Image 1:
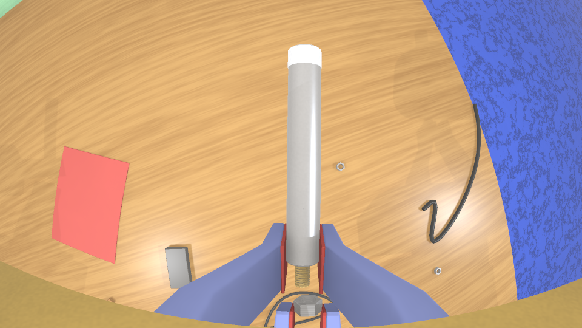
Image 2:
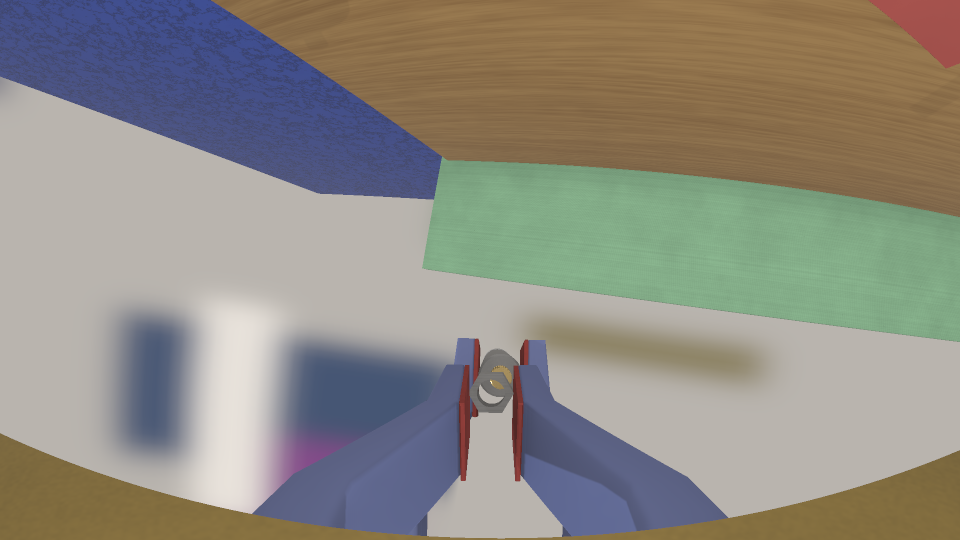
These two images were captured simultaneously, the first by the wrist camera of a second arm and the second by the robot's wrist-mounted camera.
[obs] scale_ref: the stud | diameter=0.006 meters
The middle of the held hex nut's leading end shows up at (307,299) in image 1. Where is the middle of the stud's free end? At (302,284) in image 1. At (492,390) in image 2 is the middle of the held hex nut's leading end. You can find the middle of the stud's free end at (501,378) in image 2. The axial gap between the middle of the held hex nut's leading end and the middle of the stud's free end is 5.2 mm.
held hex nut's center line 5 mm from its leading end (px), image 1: (308,310)
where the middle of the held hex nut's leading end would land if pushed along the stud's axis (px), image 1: (308,287)
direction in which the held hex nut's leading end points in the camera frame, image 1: [-0.05, -1.00, 0.03]
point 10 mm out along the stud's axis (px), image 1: (301,306)
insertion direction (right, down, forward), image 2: [0.02, 0.15, 0.99]
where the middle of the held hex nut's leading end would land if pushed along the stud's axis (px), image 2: (492,388)
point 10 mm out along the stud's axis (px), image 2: (501,381)

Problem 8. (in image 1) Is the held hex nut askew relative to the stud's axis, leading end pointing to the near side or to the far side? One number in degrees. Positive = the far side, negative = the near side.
2
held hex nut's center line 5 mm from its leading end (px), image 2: (490,393)

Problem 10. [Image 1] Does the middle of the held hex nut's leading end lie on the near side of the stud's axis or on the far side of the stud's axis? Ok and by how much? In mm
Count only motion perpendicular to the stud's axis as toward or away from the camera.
2.7 mm to the near side

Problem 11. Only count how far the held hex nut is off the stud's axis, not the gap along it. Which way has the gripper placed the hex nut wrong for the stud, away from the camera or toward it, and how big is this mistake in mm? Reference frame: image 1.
Toward the camera, 2.7 mm.

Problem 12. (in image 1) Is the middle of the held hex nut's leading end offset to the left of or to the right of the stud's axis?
right

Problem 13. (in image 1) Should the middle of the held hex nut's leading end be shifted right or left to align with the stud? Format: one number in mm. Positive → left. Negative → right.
2.3
